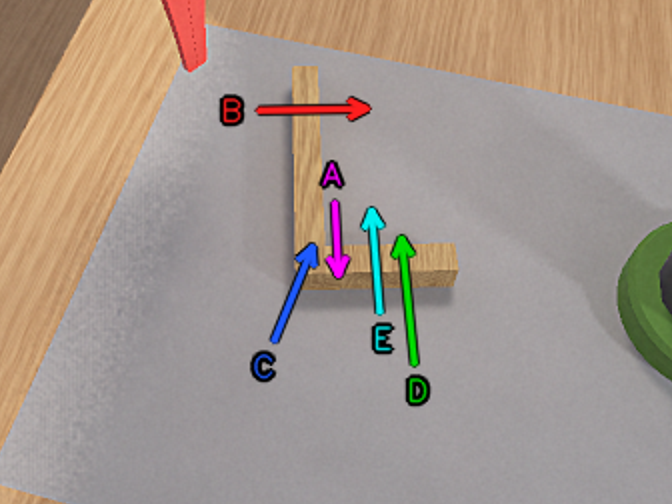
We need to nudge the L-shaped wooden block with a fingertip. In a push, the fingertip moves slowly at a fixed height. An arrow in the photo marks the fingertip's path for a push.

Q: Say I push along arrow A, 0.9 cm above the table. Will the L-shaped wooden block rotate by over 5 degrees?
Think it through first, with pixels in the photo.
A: The push goes from [334, 202] to [338, 274].
In the photo, it goes mostly down.
The center of mass is at [333, 200].
The push's line passes through the center of mass.
Pushing down, through the center of mass, slides it with almost no turn.
Answer: No.
